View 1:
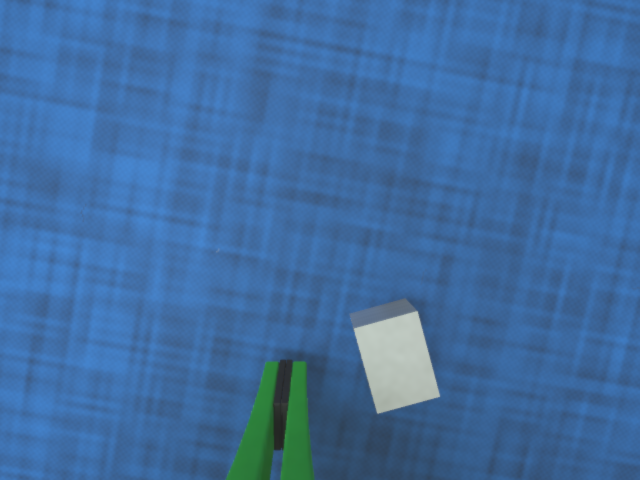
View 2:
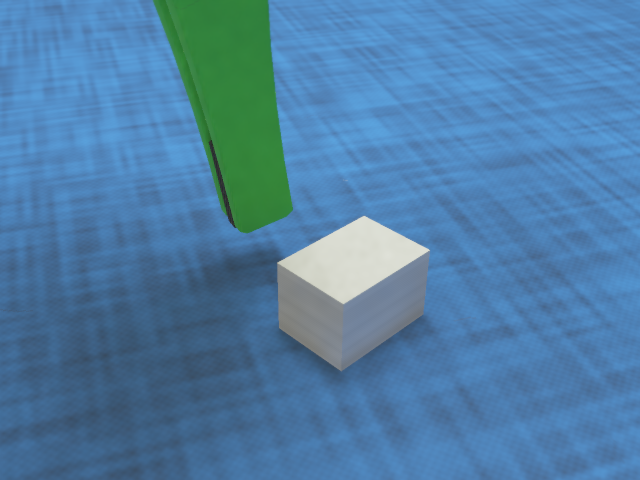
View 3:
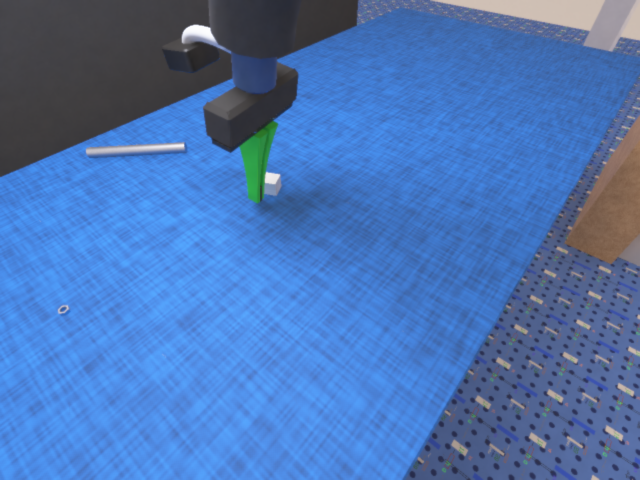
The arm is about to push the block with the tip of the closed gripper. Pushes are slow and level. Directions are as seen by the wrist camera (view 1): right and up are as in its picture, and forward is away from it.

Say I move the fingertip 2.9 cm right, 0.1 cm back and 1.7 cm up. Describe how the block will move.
It slides, and turns clockwise by about 25° (seen from above).

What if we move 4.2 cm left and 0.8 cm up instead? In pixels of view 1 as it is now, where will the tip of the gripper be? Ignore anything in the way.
(171, 356)

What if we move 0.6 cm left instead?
(269, 379)
